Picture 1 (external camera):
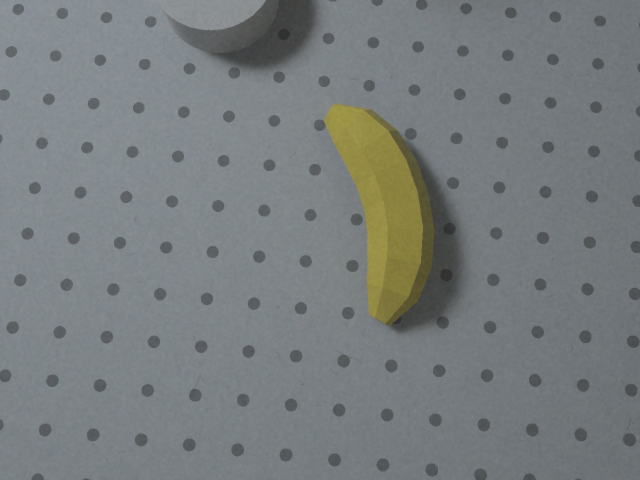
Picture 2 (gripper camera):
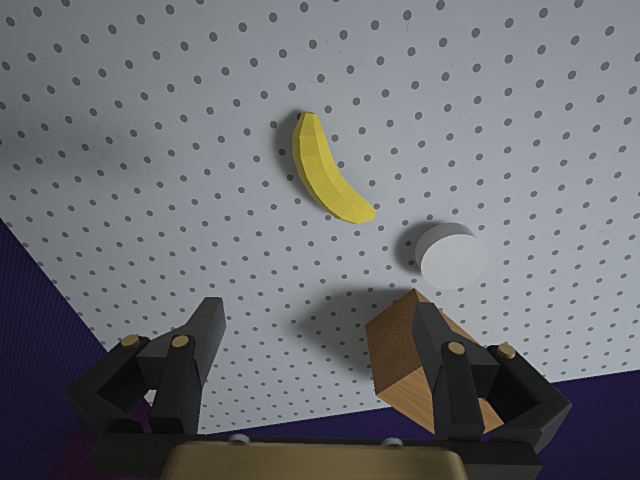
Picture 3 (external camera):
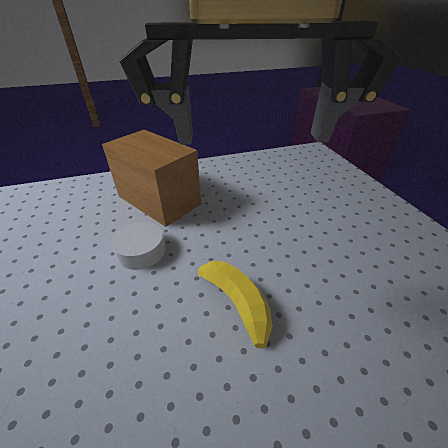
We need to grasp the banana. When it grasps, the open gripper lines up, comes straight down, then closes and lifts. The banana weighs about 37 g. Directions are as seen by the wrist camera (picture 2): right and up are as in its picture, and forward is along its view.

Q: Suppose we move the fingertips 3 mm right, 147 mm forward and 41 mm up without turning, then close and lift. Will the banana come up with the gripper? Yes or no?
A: No

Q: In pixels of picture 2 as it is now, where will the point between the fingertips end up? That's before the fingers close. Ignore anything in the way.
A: [323, 225]

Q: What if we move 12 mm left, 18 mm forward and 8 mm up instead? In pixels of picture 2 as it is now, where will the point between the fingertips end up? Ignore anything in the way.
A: [291, 286]

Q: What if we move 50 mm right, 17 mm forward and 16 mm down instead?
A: [434, 343]

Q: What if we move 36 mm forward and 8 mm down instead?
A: [319, 313]

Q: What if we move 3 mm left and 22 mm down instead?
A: [310, 373]

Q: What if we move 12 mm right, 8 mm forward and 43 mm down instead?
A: [348, 416]

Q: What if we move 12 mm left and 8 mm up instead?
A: [286, 294]

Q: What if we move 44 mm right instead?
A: [435, 315]

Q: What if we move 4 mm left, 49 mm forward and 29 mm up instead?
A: [312, 238]
